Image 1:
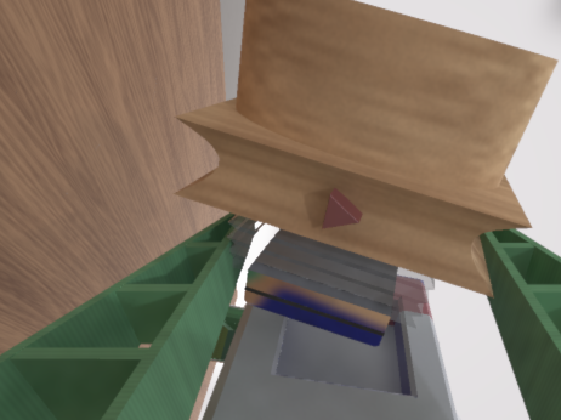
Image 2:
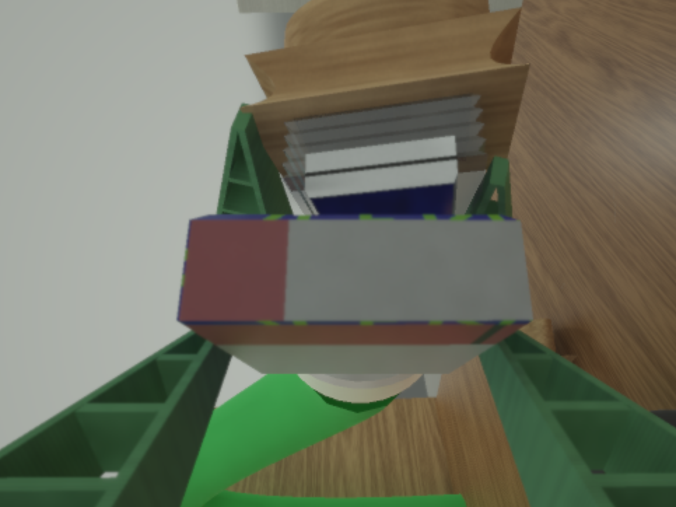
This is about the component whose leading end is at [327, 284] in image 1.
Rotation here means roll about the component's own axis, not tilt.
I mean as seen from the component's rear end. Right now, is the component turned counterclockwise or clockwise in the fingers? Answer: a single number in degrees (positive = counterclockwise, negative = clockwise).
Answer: -11
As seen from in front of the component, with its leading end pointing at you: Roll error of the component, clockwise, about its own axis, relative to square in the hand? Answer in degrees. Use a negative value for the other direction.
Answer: -11
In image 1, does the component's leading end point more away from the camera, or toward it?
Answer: away
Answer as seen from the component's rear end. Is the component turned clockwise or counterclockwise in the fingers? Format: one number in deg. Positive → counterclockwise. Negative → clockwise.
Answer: -11
